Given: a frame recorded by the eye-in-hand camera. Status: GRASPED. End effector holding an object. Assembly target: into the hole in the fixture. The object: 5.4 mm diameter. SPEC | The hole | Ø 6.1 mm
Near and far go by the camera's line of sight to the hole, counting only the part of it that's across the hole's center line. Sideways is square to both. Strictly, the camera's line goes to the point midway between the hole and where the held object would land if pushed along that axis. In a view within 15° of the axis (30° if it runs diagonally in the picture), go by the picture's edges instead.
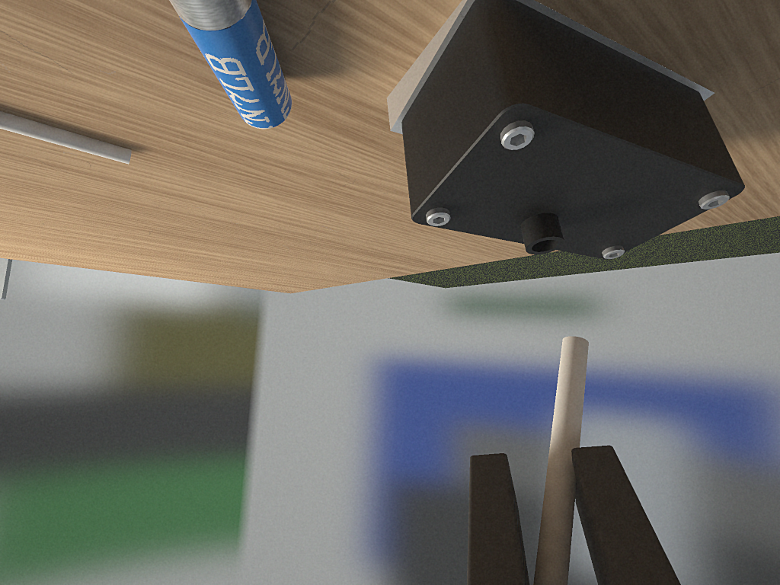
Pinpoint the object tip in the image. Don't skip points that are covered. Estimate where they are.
[575, 341]
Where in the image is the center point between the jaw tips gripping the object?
[542, 480]
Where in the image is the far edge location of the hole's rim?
[546, 251]
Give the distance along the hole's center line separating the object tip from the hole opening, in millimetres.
24
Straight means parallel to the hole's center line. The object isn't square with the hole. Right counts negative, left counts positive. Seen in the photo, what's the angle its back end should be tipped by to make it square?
-17°
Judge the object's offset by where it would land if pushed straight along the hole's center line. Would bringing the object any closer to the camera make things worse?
No
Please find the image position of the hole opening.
[544, 246]
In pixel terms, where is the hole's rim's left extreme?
[531, 249]
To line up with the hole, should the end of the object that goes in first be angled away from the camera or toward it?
toward
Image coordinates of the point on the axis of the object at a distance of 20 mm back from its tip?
[566, 430]
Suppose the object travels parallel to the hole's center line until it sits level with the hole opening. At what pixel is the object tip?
[552, 248]
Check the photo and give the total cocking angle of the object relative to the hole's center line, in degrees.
22
